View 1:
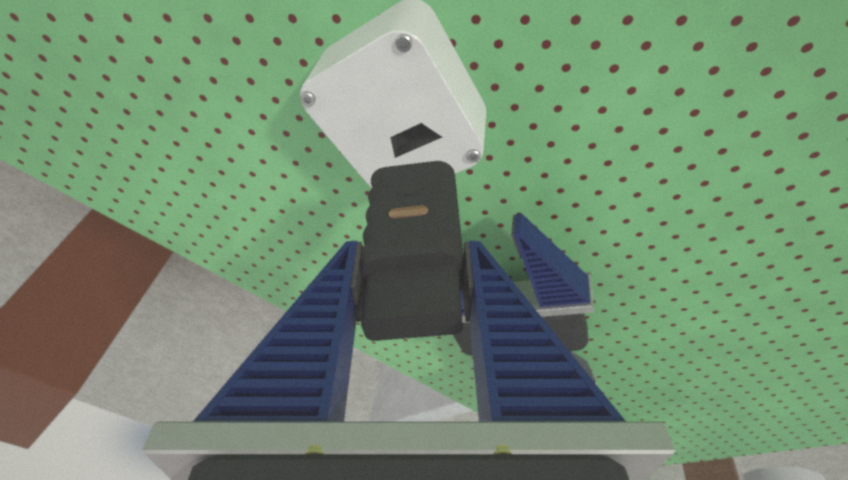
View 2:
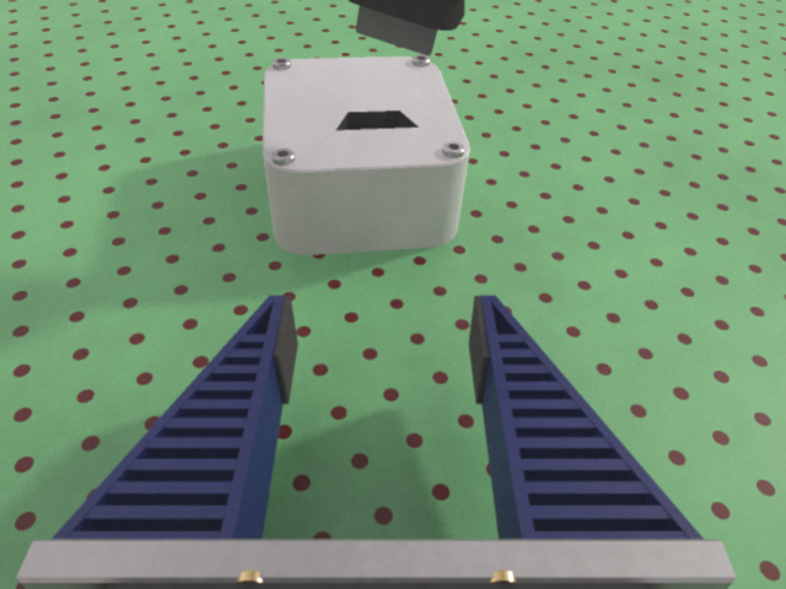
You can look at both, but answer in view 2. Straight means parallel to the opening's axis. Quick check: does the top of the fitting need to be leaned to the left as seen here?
Yes.
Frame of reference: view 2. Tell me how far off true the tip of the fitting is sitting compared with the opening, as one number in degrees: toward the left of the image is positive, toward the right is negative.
9°
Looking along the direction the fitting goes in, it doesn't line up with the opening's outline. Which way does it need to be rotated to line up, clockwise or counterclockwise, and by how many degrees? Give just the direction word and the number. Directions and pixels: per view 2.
counterclockwise 23
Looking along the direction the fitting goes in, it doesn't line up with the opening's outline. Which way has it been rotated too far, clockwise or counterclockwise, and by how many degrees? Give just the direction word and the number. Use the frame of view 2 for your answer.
clockwise 23
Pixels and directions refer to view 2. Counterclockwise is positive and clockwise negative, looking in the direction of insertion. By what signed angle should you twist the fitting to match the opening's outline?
+23°
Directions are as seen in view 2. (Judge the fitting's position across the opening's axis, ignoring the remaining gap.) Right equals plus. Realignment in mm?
-5 mm
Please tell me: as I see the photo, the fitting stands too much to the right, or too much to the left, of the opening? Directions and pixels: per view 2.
Too much to the right
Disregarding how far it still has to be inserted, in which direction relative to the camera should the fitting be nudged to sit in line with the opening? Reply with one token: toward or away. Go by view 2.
away
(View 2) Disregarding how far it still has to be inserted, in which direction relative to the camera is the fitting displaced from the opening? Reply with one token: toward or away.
toward
